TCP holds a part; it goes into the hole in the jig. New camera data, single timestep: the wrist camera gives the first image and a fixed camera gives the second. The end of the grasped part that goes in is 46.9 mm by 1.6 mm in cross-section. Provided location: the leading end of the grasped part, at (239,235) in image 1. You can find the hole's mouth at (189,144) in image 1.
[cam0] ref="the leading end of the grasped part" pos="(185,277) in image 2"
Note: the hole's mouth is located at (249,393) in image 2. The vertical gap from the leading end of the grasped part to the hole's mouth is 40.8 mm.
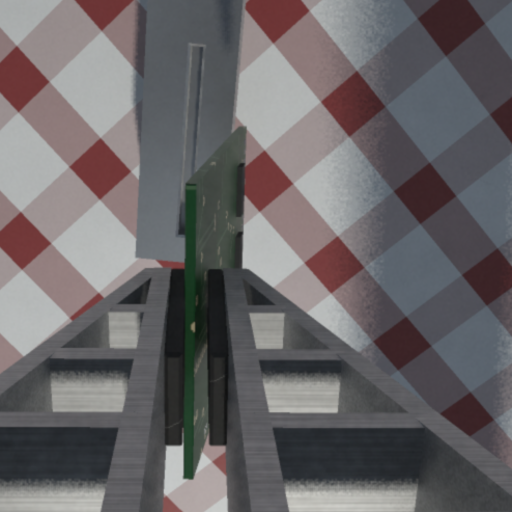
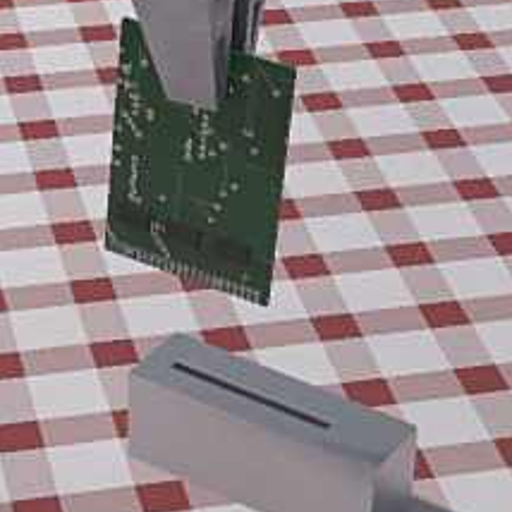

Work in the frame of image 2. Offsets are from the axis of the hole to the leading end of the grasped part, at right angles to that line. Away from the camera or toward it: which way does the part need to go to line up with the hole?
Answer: away
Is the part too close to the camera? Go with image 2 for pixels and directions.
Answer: Yes.
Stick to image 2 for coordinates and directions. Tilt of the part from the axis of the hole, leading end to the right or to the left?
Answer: left
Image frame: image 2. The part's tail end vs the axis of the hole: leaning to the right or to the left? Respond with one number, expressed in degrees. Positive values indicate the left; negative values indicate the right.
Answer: -4
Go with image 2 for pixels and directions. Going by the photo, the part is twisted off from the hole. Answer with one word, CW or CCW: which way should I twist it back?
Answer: CW
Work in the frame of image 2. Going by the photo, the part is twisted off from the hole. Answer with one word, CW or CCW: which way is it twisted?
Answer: CCW
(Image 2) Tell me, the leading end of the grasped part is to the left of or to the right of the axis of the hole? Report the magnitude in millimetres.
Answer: left, 17 mm
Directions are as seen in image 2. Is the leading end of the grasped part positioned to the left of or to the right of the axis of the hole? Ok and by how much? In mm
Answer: left, 17 mm
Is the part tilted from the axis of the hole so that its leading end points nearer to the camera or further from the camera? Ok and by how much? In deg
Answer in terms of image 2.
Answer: nearer, 3 deg
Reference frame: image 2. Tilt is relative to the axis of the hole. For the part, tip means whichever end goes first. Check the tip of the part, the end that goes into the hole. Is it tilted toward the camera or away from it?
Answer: Toward the camera
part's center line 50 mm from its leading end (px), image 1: (204,309)
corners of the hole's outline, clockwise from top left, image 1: (190,45), (203,47), (189,236), (177,235)
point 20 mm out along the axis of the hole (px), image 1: (182,160)
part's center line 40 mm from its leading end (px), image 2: (198,134)
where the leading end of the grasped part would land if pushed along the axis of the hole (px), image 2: (182,407)
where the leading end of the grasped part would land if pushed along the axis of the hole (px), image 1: (244,192)
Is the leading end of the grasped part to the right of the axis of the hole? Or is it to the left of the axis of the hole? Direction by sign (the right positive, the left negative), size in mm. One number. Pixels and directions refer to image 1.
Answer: 14
